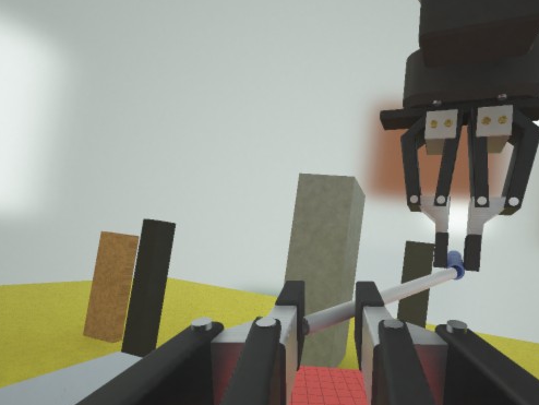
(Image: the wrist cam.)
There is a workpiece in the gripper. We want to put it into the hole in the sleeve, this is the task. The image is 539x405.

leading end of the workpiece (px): (452, 273)
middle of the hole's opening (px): (455, 271)
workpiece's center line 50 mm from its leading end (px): (395, 293)
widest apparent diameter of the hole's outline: 14 px
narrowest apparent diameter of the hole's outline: 12 px
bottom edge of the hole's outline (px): (455, 277)
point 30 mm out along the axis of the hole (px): (457, 288)
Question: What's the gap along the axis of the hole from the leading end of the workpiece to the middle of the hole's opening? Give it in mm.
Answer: Can't tell exactly when looking along the axis: about 2 to 20 mm. A look from the side would help.
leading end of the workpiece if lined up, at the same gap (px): (455, 273)
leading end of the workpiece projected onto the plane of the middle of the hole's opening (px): (451, 271)
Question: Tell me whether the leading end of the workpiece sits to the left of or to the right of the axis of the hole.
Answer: left
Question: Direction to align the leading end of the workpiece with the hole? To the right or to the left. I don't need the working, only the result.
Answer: right
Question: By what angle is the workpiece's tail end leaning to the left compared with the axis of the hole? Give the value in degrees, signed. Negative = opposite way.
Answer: 28.4
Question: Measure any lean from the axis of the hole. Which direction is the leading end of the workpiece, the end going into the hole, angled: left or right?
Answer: right
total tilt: 28.4°
